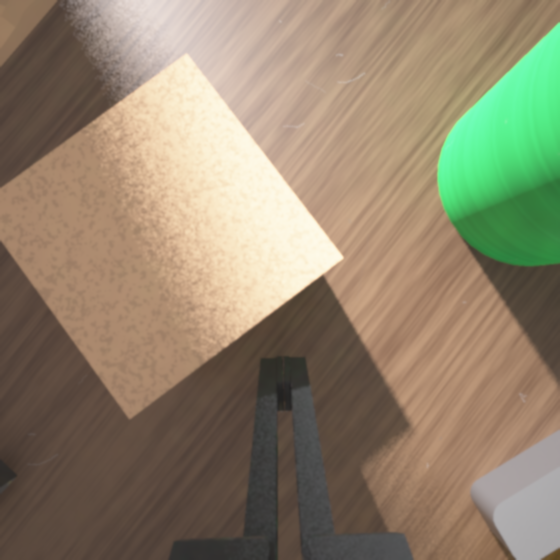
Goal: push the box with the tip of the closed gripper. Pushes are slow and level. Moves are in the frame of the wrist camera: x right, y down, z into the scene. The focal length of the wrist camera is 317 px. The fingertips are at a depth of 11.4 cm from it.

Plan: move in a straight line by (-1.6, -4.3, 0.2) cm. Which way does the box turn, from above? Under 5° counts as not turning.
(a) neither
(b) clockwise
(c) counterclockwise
c
